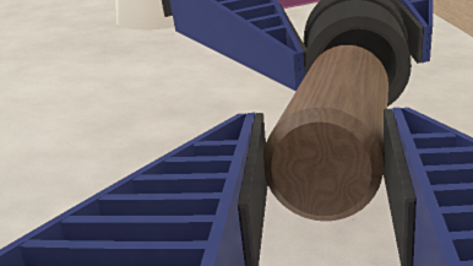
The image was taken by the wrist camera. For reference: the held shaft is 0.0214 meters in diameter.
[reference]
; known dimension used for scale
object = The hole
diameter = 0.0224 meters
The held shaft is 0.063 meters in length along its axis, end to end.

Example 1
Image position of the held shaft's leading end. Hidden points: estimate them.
(348, 83)
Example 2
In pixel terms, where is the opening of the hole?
(358, 67)
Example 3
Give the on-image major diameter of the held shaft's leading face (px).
65
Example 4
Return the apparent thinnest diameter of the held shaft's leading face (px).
63
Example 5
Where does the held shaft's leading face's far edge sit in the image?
(351, 114)
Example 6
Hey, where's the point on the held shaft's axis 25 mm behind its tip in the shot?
(340, 109)
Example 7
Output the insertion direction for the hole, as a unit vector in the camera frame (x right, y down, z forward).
[-0.02, -0.41, 0.91]
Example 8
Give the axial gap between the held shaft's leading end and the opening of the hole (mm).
15.4
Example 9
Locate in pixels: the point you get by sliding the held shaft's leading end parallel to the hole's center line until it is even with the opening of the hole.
(346, 63)
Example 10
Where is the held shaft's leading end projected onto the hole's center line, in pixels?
(361, 87)
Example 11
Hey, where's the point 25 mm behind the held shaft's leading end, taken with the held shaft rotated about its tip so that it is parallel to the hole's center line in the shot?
(351, 123)
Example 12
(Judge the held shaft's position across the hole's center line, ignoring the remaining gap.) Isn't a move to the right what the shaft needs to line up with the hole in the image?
Yes
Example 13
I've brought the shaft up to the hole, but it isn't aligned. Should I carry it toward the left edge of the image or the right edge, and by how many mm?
The right edge, 3.3 mm
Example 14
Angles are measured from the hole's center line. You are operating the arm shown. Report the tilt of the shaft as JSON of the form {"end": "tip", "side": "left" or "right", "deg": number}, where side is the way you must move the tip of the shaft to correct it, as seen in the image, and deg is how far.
{"end": "tip", "side": "left", "deg": 5}
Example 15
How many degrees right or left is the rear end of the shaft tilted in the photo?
5° left.
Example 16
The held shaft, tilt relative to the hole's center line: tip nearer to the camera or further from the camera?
Further
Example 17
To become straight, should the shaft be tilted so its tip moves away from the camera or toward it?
It should be tilted so its tip moves toward the camera.
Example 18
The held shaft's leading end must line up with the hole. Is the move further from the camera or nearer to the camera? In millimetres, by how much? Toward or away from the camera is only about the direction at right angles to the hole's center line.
1.5 mm further
